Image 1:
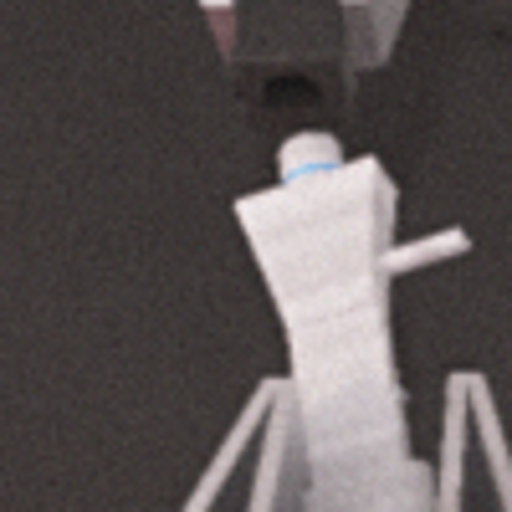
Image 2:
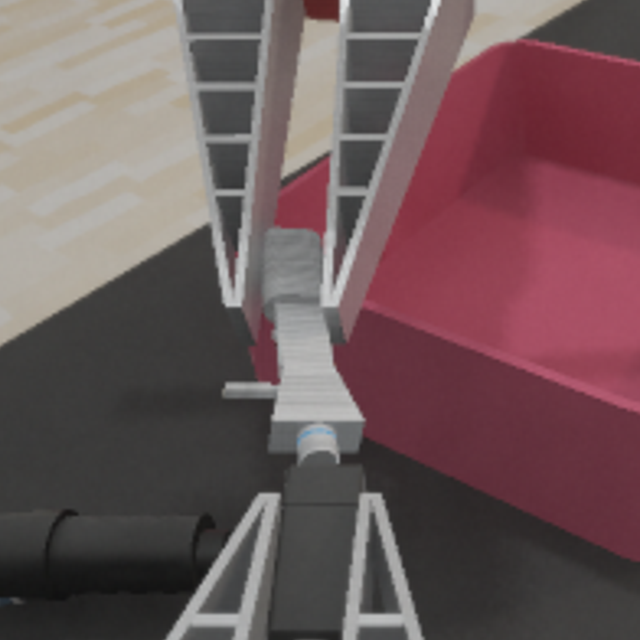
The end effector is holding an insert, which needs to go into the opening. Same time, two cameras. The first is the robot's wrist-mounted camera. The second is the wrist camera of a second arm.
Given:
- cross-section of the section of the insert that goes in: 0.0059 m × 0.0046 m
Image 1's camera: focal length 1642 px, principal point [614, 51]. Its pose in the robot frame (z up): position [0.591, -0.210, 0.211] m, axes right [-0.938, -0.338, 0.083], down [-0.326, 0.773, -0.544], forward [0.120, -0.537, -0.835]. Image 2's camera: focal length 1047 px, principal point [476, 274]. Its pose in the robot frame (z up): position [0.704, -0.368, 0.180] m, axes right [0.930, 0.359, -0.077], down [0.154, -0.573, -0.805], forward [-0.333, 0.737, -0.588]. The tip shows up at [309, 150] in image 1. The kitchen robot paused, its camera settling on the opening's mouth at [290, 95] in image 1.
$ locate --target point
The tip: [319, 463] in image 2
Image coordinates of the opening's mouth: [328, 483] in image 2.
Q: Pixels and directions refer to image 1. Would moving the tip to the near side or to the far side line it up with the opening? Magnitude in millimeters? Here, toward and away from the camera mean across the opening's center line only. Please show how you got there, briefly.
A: Image 1: tip at [309, 150], opening at [290, 95]
Image 2: tip at [319, 463], opening at [328, 483]
Let g be the gap along the axis, d the offset away from image 1's camera, and s the offset to the right in image 1
s ≈ 2.6 mm
In image 1 it looks 5.1 mm out along the axis: 0.73 g + 0.68 d - 0.01 s = 5.1
In image 2 it looks 2.8 mm out along the axis: 0.87 g - 0.47 d - 0.19 s = 2.8
Solving: g = 5.0 mm, d = 2.2 mm
=> 2.2 mm to the near side
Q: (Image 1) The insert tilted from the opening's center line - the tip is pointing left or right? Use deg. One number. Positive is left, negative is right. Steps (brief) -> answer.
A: Tip at [309, 150]
30 mm back along its center line: [354, 430]
If it were straight, that would be at [275, 413]
The difference has a component of 82.7 px right
At about 11.65 px/mm, that's 82.7 / 11.65 = 7.1 mm
Its back end leans asin(7.1 / 30) = 14° that way, so its tip points left
=> 14
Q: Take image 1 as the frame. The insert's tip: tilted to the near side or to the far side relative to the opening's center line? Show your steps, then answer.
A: If it were straight, the insert would be seen about 49° from end-on
It's seen about 56° from end-on
Its back end leans 56 - 49 = 7° to the far side, so its tip points to the near side
=> Near side
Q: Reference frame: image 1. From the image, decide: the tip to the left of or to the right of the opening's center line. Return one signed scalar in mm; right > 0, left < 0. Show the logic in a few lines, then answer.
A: Tip at [309, 150], opening at [290, 95]
Gap along the axis ≈ 5.0 mm
Pushed straight in, it lands at [314, 113]
Its miss has a component of 26.1 px right
Scale that way ≈ 10.16 px/mm
Offset = 26.1 / 10.16 = 2.6 mm
=> 2.6
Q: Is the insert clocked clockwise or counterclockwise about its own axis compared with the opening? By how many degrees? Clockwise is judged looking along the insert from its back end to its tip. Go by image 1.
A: Hard to tell from this view: somewhere between 4 degrees counterclockwise and 34 degrees counterclockwise. A closer look or another angle would help.
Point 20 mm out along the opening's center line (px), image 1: [267, 255]
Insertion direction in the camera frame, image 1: [-0.03, -0.70, 0.71]
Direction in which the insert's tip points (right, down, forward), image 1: [-0.24, -0.79, 0.57]
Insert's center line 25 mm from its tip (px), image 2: [304, 349]
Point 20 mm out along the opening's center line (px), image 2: [339, 370]
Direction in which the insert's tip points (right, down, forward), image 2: [0.22, 0.62, -0.76]
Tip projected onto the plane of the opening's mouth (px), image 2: [316, 493]
